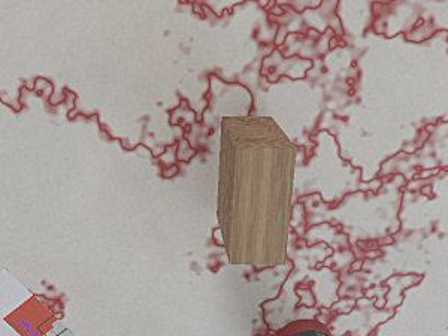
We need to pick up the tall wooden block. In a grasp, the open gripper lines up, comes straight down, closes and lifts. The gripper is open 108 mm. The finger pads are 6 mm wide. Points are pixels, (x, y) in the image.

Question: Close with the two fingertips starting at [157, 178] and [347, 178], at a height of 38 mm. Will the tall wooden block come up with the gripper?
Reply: Yes
